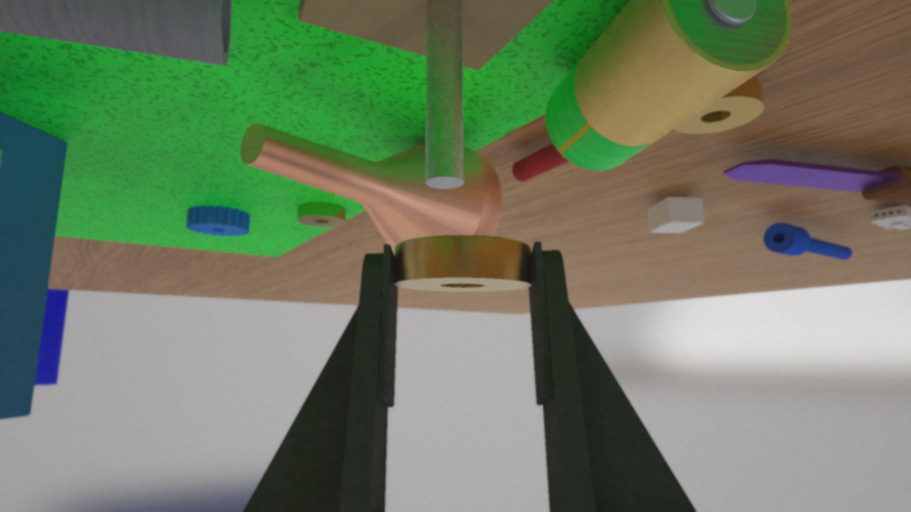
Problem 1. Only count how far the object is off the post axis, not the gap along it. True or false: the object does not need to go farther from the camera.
False
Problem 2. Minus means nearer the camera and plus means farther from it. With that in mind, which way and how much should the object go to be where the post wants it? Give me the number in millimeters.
+2.5 mm
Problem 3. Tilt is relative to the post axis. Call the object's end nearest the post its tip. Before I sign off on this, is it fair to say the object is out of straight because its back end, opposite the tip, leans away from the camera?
Yes
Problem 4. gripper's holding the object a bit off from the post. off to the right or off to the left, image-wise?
to the right
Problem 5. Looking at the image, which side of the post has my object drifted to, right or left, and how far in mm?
Right, 3.2 mm
